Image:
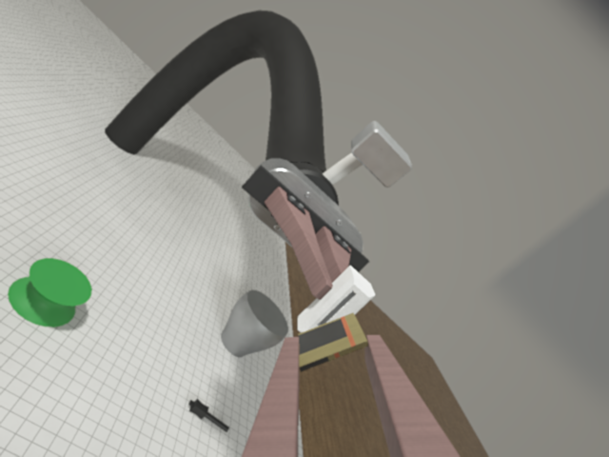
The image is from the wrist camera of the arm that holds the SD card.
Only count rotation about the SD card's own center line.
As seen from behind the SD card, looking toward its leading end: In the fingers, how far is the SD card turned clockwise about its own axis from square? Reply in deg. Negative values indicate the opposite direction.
-20.1

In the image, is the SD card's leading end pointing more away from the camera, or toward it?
Away

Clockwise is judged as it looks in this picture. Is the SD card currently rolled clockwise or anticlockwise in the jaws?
Anticlockwise

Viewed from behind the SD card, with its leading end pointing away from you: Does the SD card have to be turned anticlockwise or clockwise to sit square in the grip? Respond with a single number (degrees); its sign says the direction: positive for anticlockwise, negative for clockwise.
-20.1

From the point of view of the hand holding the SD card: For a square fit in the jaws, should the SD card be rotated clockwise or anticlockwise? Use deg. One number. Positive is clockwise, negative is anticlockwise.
20.1
